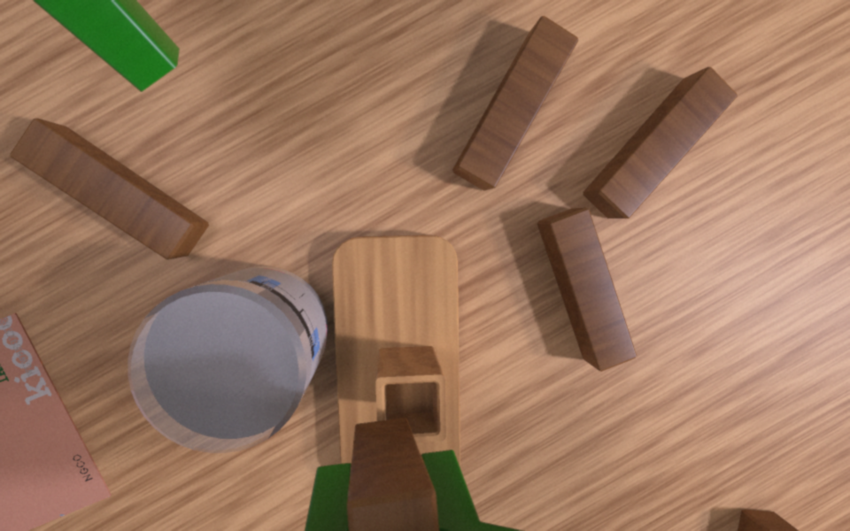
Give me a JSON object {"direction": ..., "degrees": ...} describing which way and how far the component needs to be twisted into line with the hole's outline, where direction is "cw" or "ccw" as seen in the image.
{"direction": "cw", "degrees": 3}
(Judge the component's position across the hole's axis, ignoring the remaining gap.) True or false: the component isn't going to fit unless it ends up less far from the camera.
True
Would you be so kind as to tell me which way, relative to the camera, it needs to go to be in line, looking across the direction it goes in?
Toward the camera
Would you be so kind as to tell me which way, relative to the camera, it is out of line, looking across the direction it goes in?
Away from the camera
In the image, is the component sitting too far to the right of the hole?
No
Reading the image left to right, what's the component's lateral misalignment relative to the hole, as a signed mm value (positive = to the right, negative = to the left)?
-9.9 mm
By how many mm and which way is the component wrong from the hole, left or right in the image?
9.9 mm left
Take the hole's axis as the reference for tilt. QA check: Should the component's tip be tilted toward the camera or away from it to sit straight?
The tip should be tilted 11° toward the camera.
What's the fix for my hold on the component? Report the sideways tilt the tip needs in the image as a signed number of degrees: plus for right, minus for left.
3°
